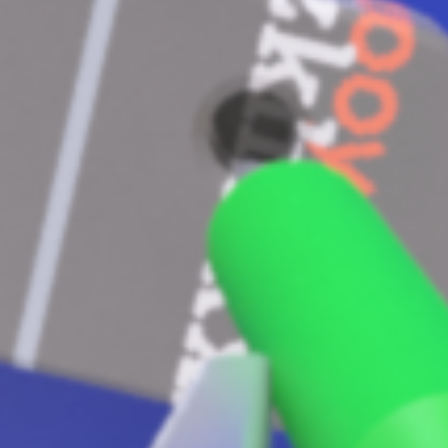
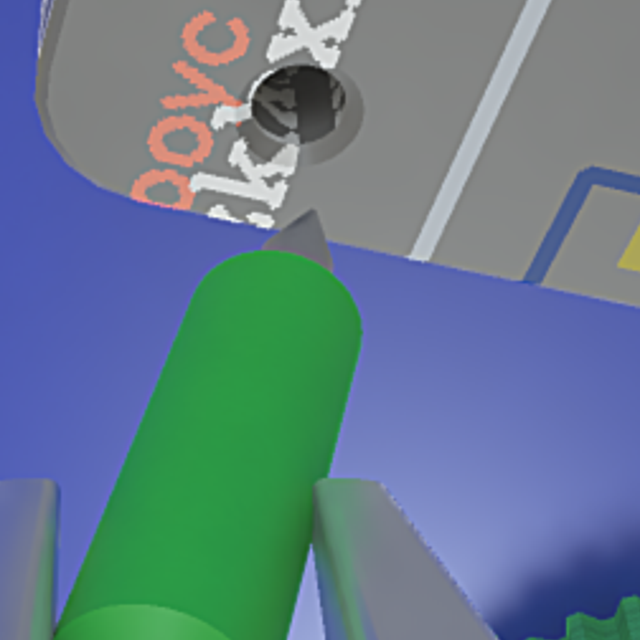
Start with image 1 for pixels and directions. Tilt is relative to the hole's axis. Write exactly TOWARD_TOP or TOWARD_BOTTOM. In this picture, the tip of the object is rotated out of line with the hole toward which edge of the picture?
TOWARD_TOP

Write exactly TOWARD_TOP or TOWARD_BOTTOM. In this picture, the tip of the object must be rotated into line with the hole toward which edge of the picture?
TOWARD_BOTTOM

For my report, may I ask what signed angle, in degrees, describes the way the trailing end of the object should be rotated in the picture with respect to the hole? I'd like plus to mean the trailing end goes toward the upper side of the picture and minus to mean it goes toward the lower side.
+9°

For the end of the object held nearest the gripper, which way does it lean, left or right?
right

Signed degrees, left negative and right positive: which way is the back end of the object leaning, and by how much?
+13°
